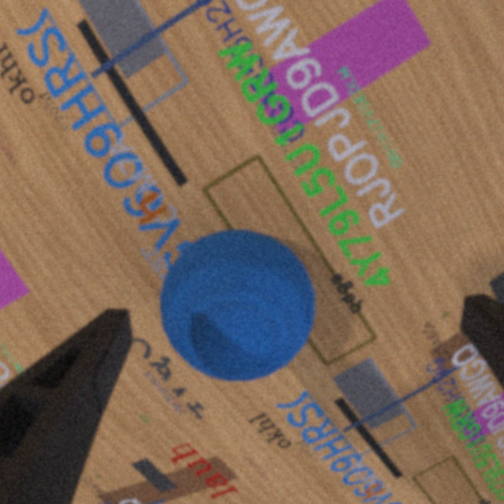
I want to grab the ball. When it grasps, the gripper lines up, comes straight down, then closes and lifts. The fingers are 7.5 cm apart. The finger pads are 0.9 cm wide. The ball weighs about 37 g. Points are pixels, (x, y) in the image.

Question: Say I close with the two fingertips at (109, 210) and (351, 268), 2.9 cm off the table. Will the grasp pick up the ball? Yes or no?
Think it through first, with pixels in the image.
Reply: Way in: clear.
The fingers overlap it by 1.2 cm from their tips.
They only catch its edge, so the first finger pushes it aside.
Answer: No
